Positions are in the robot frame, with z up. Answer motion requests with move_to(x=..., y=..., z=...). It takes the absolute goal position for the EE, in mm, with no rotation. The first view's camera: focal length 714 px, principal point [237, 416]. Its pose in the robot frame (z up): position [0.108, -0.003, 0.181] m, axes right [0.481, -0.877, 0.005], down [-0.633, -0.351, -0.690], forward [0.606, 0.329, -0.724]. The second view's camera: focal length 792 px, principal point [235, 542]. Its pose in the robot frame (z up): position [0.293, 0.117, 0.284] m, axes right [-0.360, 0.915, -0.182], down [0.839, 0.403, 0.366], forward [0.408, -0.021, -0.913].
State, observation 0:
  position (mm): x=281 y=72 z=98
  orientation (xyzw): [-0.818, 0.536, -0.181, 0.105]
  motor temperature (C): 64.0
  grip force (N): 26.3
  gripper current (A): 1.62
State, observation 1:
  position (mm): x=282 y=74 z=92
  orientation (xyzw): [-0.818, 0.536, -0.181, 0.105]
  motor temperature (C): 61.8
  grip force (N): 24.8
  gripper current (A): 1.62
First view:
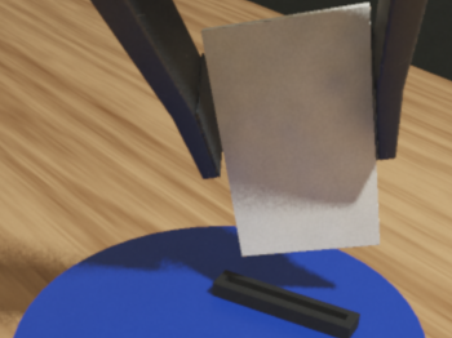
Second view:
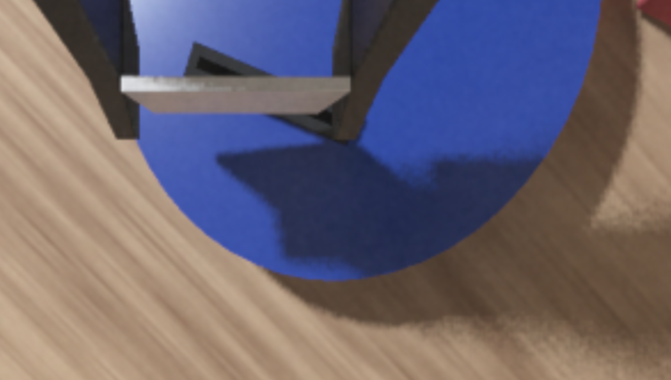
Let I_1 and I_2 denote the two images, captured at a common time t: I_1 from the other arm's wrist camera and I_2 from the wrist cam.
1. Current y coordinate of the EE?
74
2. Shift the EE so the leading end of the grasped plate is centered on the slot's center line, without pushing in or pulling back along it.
move_to(x=275, y=78, z=92)
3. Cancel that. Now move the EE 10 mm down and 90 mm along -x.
move_to(x=192, y=74, z=82)
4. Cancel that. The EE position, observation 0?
x=281 y=72 z=98
